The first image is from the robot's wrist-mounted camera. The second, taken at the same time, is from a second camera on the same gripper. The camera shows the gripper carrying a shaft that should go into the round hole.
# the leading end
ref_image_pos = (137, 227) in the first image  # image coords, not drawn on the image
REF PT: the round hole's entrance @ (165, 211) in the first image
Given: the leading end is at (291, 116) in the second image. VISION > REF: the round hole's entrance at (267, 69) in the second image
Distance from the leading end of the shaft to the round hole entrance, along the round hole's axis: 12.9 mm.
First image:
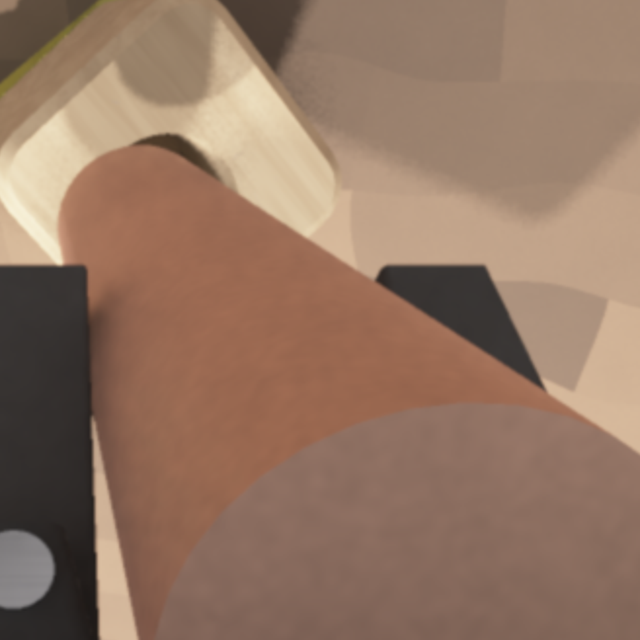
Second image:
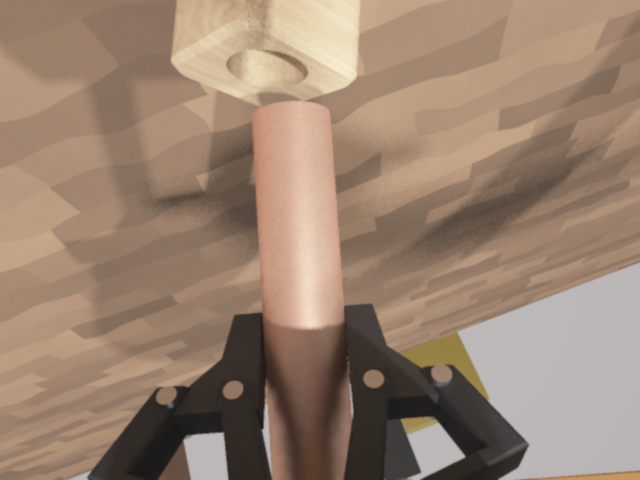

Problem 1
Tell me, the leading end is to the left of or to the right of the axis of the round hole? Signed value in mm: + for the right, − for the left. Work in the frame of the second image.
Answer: 7.3

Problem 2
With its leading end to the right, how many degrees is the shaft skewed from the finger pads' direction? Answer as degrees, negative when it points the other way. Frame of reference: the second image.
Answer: 1

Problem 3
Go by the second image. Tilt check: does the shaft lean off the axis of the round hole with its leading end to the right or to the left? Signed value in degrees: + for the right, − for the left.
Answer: -7

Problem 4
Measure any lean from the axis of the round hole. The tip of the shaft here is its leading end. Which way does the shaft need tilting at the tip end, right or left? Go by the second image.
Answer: Right
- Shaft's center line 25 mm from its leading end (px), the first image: (163, 266)
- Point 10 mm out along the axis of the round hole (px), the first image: (184, 224)
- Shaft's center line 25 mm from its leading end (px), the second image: (296, 206)
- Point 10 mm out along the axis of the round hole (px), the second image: (264, 104)
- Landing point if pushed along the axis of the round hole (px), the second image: (294, 71)
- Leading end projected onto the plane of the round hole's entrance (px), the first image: (116, 210)

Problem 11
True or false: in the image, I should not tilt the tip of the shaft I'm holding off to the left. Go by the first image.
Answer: False

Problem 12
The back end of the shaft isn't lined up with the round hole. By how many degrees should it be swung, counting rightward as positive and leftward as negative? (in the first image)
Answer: +7°
